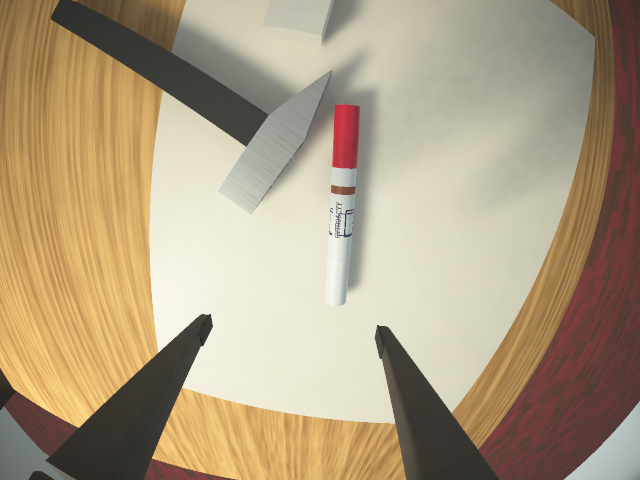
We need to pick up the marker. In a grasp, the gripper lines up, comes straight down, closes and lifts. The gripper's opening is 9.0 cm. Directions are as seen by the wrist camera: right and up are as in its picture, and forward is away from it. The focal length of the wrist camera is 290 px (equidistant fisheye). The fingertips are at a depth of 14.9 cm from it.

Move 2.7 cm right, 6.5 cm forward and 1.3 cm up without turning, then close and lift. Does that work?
Yes
